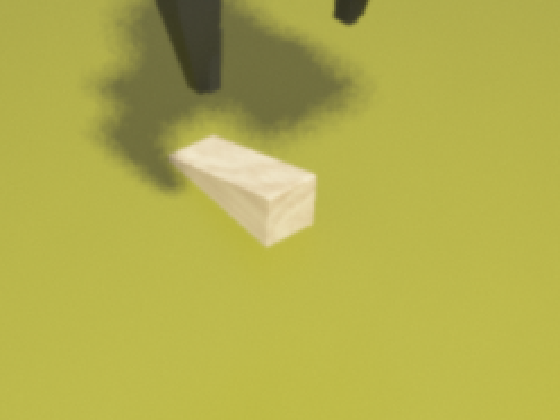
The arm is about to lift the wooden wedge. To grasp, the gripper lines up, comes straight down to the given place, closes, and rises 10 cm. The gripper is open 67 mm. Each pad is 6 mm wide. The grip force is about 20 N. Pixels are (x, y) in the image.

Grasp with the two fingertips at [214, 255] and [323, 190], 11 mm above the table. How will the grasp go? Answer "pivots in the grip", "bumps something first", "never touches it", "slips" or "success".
success
